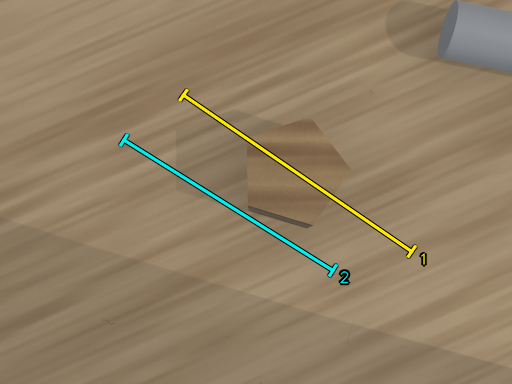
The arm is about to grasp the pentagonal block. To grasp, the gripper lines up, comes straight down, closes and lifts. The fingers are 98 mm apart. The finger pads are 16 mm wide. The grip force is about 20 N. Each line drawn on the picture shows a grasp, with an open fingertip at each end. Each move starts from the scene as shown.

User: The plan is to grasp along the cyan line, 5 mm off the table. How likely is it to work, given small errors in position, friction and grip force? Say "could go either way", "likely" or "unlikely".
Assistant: unlikely

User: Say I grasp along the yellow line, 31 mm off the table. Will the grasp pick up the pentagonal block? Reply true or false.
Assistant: false
